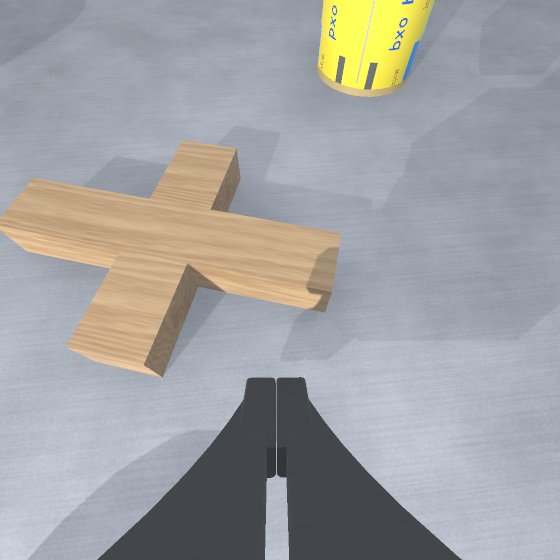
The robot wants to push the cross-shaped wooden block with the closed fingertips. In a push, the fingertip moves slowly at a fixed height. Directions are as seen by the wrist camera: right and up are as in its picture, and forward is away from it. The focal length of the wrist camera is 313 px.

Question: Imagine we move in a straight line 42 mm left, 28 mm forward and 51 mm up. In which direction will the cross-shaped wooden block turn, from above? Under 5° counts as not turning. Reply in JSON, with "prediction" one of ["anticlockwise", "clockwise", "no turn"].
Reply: {"prediction": "no turn"}

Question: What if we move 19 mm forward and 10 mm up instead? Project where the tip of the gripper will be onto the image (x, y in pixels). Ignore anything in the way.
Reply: [276, 348]
